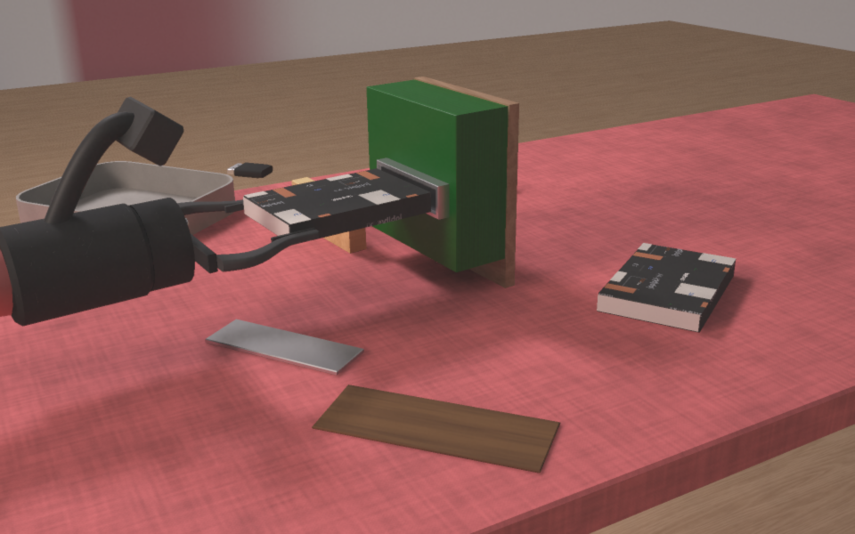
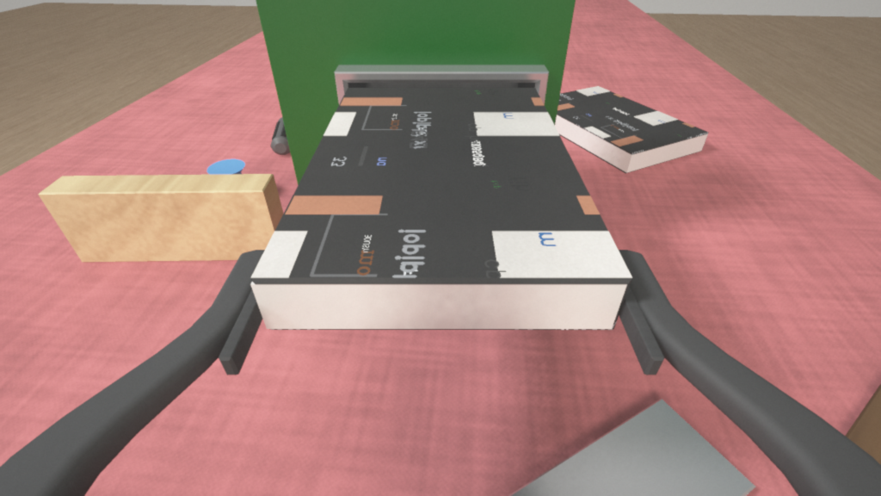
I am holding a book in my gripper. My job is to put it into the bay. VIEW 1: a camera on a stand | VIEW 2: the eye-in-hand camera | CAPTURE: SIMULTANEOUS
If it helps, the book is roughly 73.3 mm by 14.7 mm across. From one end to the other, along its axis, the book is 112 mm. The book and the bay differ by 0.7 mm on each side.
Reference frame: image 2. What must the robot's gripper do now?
It's lined up and straight, so slide it straight in.

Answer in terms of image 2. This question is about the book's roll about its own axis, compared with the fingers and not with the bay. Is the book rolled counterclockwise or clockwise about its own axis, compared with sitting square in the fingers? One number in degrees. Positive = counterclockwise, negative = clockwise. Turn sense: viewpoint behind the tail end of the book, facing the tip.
0
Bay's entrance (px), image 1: x=406, y=188
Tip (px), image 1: x=403, y=189
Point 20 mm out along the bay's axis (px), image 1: x=383, y=193
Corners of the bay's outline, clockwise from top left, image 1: x=379, y=166, x=434, y=190, x=434, y=212, x=380, y=186
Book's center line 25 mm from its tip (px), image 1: x=375, y=195
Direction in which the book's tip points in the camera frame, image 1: [0.83, -0.23, 0.52]
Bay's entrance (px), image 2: x=441, y=103
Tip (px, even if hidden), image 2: x=441, y=105
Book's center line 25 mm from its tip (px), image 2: x=441, y=131
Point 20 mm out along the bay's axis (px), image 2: x=441, y=123
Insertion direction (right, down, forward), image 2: [0.00, -0.61, 0.79]
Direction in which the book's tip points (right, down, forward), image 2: [0.00, -0.61, 0.79]
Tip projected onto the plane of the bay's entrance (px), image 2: x=441, y=103
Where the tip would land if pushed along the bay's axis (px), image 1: x=406, y=188

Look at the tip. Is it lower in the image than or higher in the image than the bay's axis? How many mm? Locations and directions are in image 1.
0 mm
